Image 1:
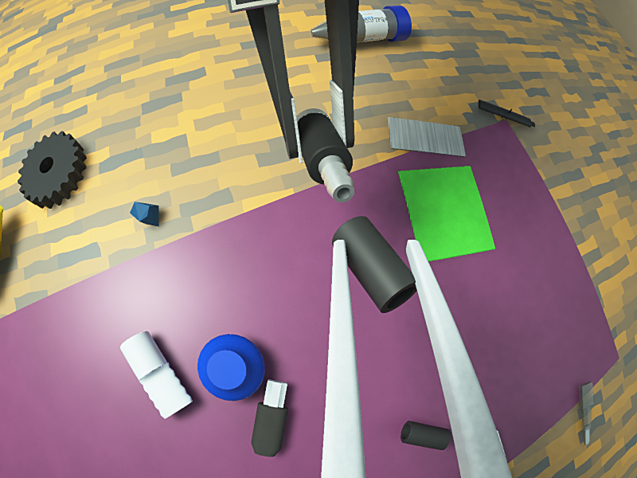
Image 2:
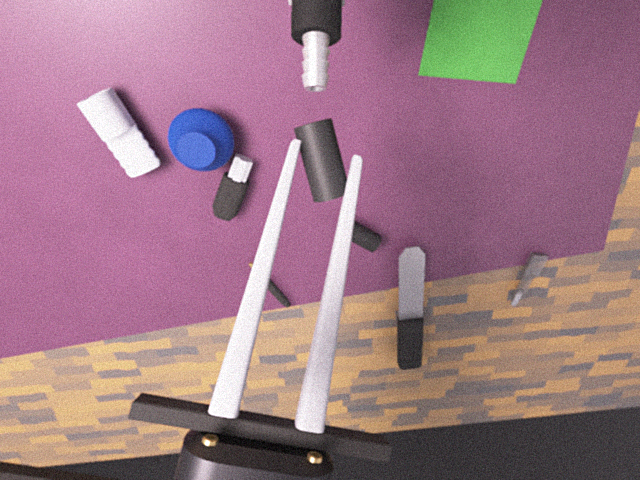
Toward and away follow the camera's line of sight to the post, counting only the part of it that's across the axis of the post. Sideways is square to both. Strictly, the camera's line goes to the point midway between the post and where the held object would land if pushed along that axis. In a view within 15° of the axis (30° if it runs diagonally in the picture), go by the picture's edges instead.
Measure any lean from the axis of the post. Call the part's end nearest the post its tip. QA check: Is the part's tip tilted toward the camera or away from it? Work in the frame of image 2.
The tip is tilted 11° toward the camera.
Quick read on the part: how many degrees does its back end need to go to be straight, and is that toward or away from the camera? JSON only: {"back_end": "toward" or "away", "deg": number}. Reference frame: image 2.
{"back_end": "toward", "deg": 11}
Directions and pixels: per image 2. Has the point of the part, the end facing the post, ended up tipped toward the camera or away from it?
Toward the camera
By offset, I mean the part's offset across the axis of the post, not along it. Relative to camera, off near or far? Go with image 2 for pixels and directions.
Far
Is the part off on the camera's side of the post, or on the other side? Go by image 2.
the other side
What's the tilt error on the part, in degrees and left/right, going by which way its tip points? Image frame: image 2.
16° left
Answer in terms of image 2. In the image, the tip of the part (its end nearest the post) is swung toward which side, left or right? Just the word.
left
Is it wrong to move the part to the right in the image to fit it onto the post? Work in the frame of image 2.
No
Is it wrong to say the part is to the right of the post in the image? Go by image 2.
Yes
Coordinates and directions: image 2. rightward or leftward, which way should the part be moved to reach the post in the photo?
rightward
